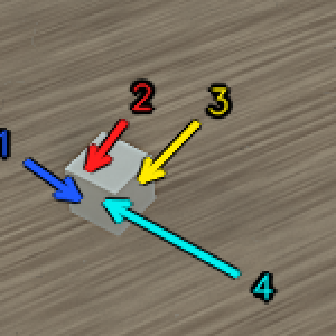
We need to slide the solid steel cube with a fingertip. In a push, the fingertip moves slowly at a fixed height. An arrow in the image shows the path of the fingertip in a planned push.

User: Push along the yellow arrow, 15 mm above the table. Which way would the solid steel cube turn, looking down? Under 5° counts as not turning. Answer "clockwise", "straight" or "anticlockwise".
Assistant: clockwise
